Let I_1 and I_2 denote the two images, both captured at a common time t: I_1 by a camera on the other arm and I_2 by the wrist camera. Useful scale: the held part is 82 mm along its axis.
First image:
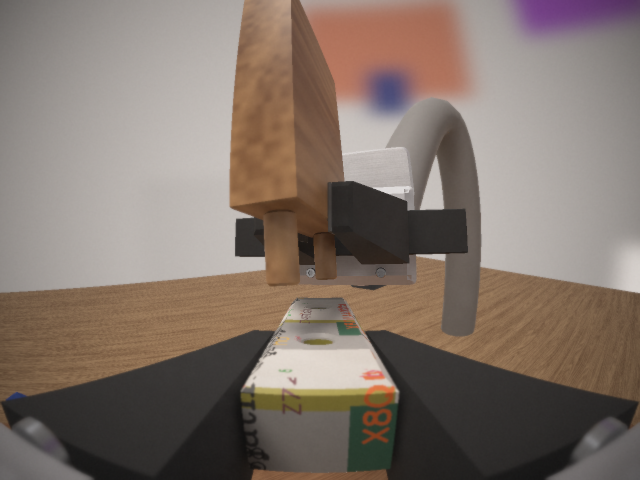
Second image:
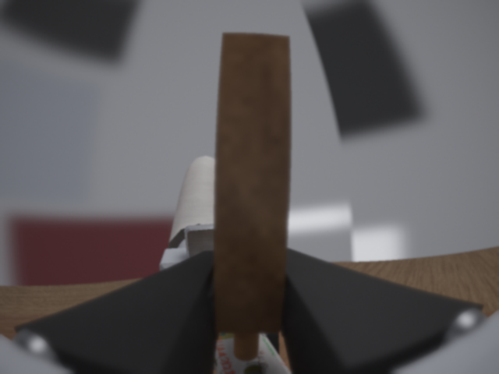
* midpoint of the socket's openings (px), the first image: (318, 319)
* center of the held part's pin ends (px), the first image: (309, 281)
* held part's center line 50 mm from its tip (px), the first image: (300, 115)
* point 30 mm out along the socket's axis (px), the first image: (318, 207)
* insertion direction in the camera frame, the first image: [0.00, 1.00, -0.06]
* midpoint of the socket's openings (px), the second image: (239, 338)
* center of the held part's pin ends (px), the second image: (245, 319)
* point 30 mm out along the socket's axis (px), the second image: (233, 269)
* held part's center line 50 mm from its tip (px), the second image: (248, 179)
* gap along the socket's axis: 10 mm
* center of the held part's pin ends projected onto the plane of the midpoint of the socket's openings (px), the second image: (246, 339)
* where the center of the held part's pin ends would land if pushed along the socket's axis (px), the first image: (310, 317)

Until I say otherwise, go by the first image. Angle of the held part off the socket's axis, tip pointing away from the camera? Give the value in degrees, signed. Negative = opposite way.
-4

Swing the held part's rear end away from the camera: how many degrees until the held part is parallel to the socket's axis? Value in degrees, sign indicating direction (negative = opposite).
-4

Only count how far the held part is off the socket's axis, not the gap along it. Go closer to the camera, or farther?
Closer.

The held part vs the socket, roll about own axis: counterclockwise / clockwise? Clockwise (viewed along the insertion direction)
clockwise

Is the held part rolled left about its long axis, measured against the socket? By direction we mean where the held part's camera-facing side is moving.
yes

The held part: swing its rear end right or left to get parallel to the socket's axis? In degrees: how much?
right, 4°

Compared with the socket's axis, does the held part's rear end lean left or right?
left

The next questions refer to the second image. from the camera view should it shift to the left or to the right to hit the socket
to the left
